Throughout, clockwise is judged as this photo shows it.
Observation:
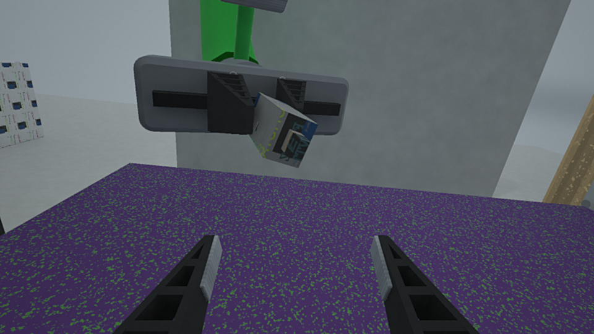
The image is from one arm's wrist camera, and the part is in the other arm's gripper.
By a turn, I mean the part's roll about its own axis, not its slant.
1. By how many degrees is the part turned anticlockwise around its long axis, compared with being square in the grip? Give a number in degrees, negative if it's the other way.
-18
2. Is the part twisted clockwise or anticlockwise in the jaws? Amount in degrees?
18 deg clockwise
